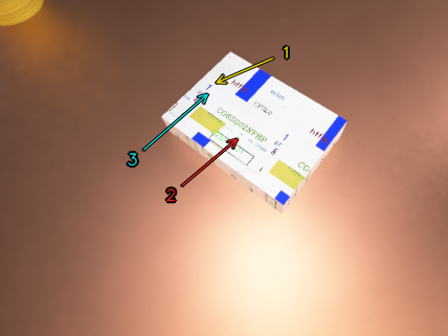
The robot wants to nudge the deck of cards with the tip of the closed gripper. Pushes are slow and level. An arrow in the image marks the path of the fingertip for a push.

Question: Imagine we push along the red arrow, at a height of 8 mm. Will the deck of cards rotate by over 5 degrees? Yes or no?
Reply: No
